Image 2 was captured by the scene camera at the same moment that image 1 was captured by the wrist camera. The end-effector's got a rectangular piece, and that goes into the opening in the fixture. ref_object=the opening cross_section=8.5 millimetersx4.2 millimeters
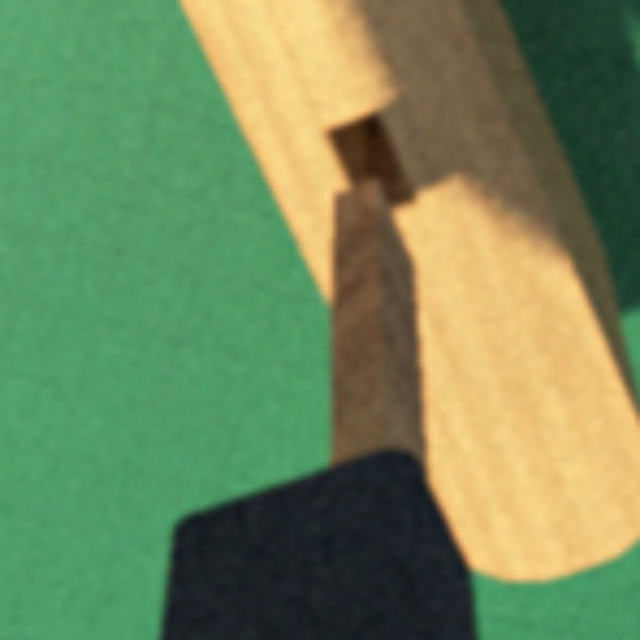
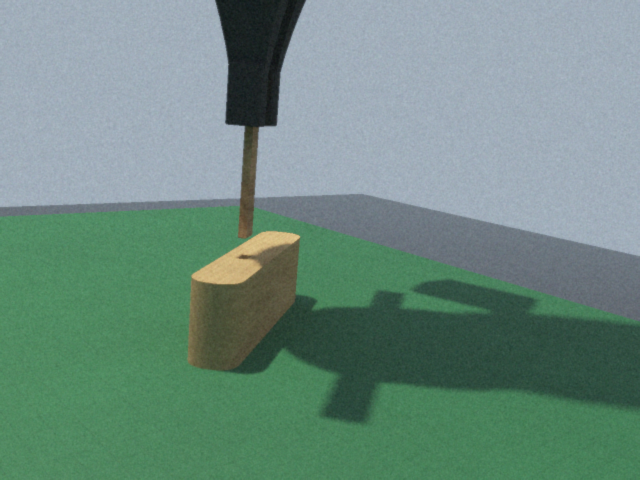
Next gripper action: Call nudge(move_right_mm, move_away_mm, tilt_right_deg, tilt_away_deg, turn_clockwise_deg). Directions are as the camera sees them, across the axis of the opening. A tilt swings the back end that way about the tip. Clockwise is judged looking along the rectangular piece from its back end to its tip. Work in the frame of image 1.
nudge(0.0, -0.2, 0, 0, 0)
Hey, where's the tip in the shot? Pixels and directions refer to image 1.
[374, 226]
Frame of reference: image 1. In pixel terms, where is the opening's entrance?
[371, 168]
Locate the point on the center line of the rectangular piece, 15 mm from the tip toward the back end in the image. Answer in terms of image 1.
[377, 348]
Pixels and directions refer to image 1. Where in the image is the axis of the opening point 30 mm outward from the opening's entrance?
[380, 414]
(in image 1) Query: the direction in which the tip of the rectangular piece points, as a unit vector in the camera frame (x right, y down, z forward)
[0.00, -0.36, 0.93]
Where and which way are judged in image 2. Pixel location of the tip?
[245, 236]
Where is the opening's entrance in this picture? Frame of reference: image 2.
[244, 256]
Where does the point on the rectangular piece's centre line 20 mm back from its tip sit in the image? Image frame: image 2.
[248, 186]
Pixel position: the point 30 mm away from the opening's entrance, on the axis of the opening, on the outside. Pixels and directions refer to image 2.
[248, 181]
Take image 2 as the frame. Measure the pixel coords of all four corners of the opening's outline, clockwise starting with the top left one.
[235, 258], [242, 253], [252, 254], [246, 259]
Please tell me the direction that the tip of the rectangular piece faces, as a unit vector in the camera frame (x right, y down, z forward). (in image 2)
[-0.08, 0.98, 0.19]
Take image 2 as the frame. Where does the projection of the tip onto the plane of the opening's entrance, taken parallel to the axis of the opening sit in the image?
[243, 256]
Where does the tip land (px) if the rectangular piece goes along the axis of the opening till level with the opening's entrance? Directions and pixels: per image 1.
[372, 170]
